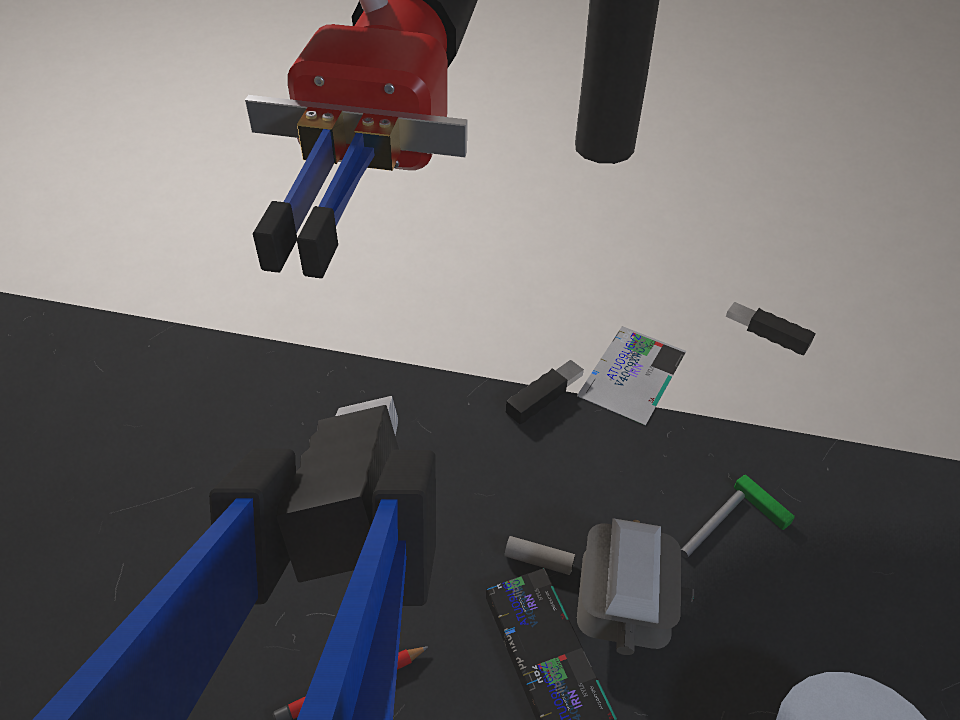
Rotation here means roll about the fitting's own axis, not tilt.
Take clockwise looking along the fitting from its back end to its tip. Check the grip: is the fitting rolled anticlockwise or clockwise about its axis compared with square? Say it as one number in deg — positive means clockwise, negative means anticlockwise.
-13.3

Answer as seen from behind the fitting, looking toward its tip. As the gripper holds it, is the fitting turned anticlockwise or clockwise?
anticlockwise
